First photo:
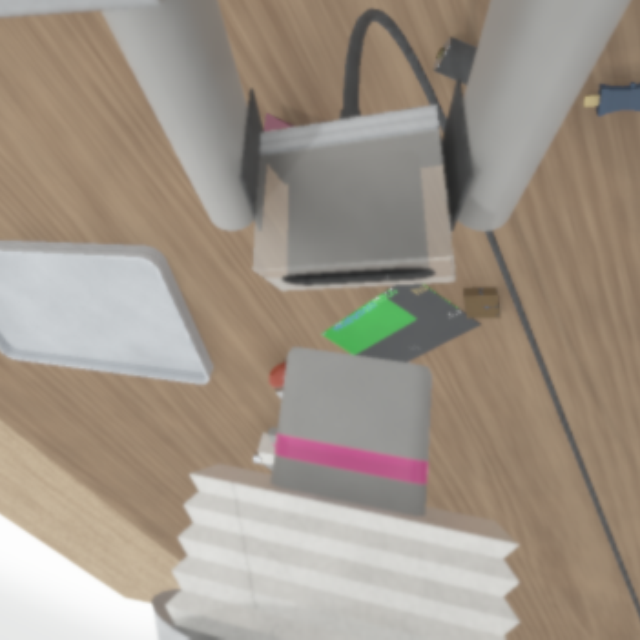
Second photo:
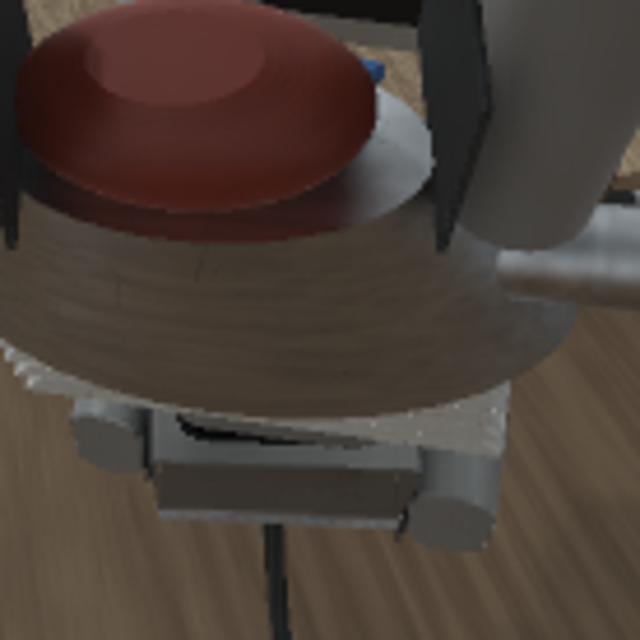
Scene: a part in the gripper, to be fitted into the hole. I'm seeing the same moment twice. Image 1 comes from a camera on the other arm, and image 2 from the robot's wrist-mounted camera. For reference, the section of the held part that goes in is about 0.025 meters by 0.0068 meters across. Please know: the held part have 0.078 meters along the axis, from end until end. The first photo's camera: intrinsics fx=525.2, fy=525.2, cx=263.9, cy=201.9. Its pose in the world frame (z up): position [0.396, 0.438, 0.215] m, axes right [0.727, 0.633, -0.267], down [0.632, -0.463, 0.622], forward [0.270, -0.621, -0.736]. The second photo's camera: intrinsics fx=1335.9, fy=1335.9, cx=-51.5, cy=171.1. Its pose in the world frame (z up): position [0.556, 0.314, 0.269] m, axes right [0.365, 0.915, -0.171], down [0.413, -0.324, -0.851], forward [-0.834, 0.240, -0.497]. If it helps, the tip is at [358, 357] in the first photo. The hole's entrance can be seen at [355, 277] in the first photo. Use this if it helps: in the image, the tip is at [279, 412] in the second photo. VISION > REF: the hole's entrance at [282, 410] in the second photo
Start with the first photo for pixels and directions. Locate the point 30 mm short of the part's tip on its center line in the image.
[340, 553]
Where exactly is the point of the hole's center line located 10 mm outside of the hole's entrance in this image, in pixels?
[357, 334]
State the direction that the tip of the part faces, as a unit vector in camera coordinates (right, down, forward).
[0.16, -0.93, 0.33]
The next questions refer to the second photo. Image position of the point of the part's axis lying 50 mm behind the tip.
[224, 227]
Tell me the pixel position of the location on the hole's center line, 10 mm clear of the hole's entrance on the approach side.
[285, 383]
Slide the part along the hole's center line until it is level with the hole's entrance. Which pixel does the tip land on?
[276, 446]
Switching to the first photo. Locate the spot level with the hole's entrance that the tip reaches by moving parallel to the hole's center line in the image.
[356, 283]
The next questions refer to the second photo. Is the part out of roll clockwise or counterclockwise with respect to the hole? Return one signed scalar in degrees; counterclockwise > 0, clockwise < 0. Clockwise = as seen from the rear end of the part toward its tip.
-9.1
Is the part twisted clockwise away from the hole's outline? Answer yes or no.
Yes
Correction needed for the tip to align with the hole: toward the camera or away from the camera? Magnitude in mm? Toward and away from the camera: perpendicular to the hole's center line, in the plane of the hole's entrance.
away, 5 mm
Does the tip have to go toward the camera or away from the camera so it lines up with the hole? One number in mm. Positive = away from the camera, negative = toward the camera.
5
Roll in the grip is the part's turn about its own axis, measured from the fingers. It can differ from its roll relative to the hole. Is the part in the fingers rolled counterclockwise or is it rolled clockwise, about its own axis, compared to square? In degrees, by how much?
clockwise, 9.0 deg
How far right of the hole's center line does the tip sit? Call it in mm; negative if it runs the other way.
0
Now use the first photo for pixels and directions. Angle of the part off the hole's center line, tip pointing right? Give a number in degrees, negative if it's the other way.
7.3
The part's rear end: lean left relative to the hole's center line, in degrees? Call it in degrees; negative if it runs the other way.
7.3
